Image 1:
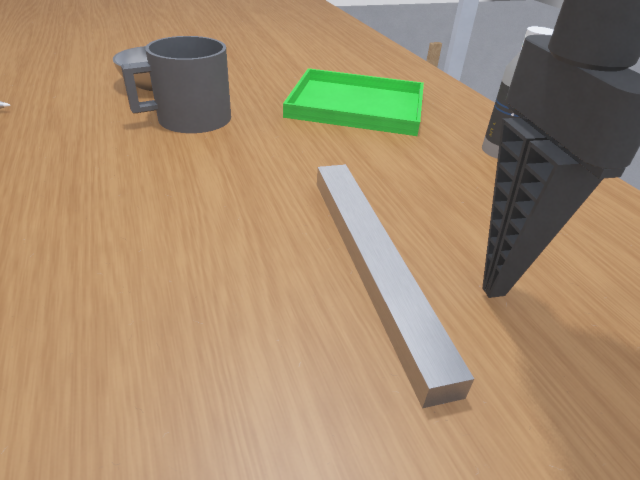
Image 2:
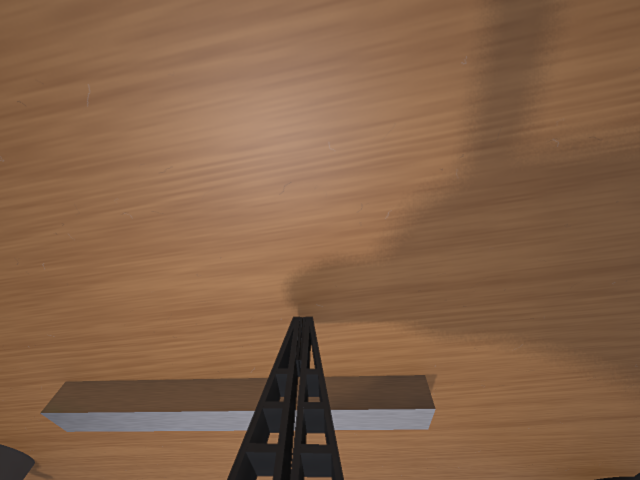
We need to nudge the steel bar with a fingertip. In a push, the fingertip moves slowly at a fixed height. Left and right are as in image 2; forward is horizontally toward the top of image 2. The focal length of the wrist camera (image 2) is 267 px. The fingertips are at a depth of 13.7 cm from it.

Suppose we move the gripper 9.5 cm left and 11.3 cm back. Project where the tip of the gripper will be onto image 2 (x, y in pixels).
(183, 418)

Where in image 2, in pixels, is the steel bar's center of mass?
(239, 404)

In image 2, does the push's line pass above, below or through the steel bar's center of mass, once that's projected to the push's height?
Above it

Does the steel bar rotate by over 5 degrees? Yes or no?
Yes

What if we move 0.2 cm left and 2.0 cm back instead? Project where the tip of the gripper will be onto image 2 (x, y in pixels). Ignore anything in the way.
(301, 348)

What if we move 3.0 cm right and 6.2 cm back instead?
(354, 388)

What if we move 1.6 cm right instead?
(334, 325)

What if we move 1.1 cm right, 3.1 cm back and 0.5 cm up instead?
(325, 368)
